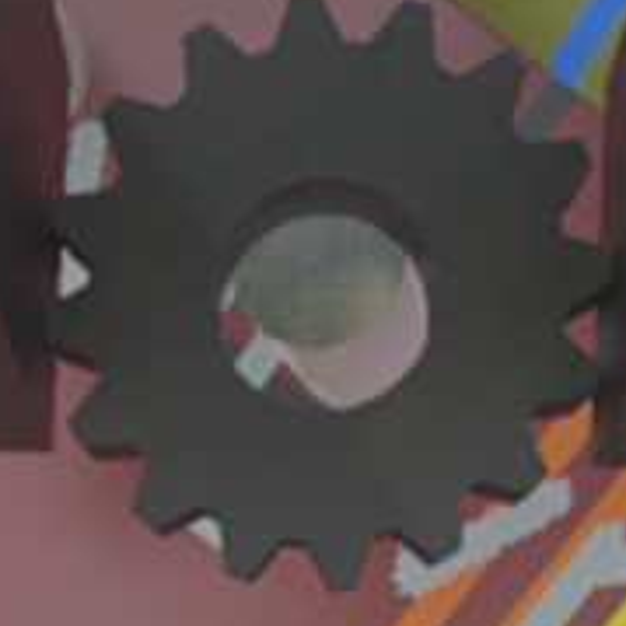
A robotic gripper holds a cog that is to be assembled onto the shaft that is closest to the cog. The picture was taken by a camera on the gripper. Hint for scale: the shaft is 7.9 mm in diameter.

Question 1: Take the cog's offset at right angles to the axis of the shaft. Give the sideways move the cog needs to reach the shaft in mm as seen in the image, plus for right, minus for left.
-0.8 mm
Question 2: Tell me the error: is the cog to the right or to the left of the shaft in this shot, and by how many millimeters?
To the right, 0.8 millimeters
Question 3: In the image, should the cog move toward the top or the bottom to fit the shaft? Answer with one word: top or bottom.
top
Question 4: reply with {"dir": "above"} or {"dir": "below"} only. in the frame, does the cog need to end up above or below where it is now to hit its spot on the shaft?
{"dir": "above"}
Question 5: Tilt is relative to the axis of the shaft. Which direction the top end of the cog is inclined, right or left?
It is inclined to the right.
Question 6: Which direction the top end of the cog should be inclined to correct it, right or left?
It should be inclined to the left.
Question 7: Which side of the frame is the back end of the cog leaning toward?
Right
